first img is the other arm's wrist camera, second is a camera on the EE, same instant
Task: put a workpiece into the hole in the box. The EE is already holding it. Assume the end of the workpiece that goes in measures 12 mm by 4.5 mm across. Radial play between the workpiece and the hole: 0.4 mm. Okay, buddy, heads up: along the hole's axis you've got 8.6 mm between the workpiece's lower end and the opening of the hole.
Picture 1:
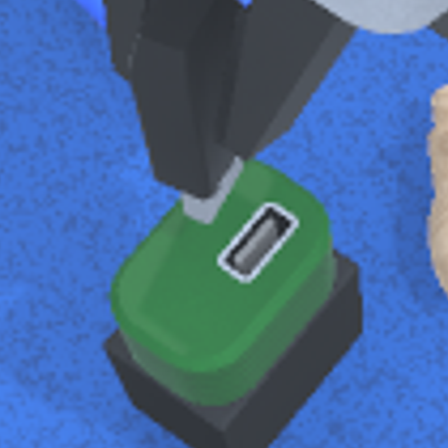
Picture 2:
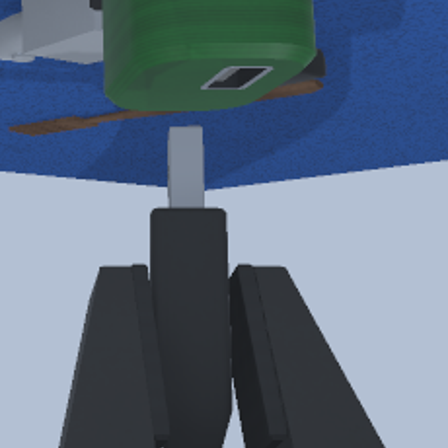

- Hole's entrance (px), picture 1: [258, 241]
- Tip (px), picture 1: [214, 191]
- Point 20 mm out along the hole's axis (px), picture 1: [246, 183]
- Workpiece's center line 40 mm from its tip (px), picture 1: [184, 27]
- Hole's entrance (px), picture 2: [235, 78]
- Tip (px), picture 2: [184, 136]
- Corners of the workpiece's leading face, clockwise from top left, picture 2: [169, 125], [202, 125], [197, 146], [167, 146]
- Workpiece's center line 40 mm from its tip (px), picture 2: [189, 422]
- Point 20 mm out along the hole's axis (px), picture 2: [242, 214]
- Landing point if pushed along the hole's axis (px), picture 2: [181, 78]
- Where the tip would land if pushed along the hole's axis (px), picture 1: [220, 216]
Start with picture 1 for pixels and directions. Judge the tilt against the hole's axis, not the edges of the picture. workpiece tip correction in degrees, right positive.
1.7
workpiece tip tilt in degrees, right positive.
-1.7
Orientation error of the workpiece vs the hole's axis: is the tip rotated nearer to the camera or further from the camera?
Nearer
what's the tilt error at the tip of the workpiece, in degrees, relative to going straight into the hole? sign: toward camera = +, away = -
+4.7°
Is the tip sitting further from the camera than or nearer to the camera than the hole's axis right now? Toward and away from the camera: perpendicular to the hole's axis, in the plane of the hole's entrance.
Further
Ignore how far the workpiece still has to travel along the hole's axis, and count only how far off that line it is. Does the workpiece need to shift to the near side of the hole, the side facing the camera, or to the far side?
near
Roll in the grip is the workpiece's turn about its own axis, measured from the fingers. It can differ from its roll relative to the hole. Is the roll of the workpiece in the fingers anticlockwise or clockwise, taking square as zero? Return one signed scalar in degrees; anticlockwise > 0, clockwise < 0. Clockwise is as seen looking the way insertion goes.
12.1
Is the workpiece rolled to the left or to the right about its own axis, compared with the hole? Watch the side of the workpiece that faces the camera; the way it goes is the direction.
Right
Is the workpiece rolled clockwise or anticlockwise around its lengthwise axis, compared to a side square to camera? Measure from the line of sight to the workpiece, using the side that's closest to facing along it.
Clockwise
